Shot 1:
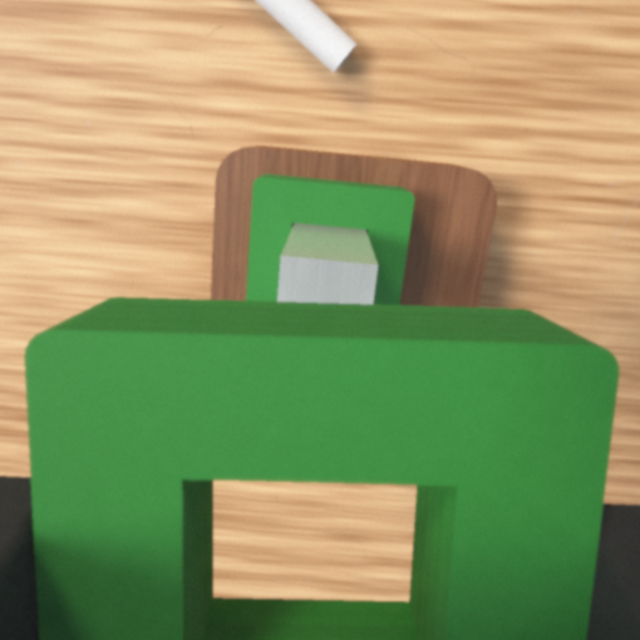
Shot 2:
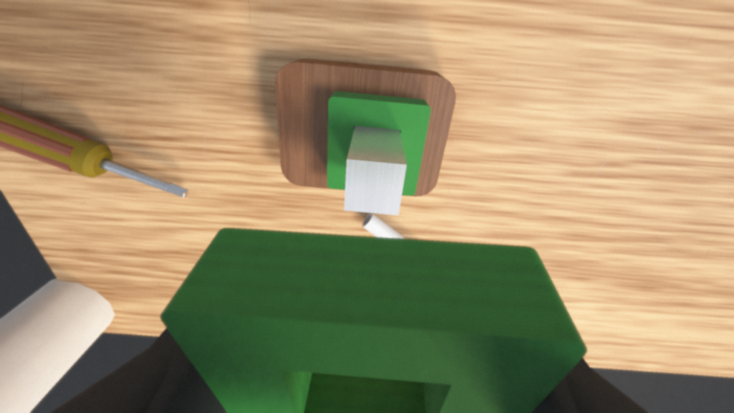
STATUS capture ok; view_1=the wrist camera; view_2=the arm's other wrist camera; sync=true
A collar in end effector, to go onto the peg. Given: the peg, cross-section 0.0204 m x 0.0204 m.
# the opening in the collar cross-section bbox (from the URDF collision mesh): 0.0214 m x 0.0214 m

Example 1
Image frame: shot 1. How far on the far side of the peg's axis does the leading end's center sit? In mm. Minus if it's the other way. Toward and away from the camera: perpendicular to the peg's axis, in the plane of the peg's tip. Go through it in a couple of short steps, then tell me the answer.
Shot 1: leading end at (314,509), peg at (324,306)
Shot 2: leading end at (370,325), peg at (373,188)
Let g be the gap along the axis, d the offset away from shot 1's camera, and s the offset to the right in shot 1
s ≈ -0.2 mm
In shot 1 it looks 21.4 mm out along the axis: 0.32 g + 0.95 d = 21.4
In shot 2 it looks 24.8 mm out along the axis: 0.46 g - 0.89 d - 0.01 s = 24.8
Solving: g = 59.0 mm, d = 2.6 mm
So: +2.6

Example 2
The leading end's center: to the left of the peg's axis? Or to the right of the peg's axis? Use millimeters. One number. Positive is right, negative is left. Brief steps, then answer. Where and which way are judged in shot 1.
Leading end at (314,509), peg at (324,306)
Gap along the axis ≈ 59.4 mm
Pushed straight on, it lands at (323,318)
Its miss has a component of 0.8 px left
Scale that way ≈ 4.67 px/mm
Offset = 0.8 / 4.67 = 0.2 mm
So: -0.2

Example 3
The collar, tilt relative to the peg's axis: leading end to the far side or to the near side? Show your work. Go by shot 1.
If it were straight, the collar would be seen about 39° from end-on
It's seen about 32° from end-on
Its rear end leans 39 - 32 = 7° to the near side, so its leading end points to the far side
So: Far side

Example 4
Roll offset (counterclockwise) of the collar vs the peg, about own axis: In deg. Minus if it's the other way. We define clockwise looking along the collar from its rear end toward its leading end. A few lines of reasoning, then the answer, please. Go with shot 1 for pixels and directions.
Across its leading end, its midline runs from (102,504) to (523,513)
Matched to the peg, that would run from (102,492) to (522,525)
So it's rolled about 4° counterclockwise
So: +4
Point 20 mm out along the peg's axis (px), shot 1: (323,342)
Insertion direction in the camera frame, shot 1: [0.03, -0.27, 0.96]
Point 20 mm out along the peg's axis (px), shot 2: (372,219)
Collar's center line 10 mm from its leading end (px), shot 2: (365,385)
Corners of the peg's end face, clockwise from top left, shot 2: (346,159), (406,164), (398,215), (344,210)
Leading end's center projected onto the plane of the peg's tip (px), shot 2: (374,181)

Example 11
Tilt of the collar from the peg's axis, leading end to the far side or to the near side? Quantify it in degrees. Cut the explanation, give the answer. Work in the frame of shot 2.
7° to the near side

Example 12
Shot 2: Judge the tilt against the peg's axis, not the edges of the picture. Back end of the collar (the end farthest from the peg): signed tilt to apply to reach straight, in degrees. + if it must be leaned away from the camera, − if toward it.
-7°
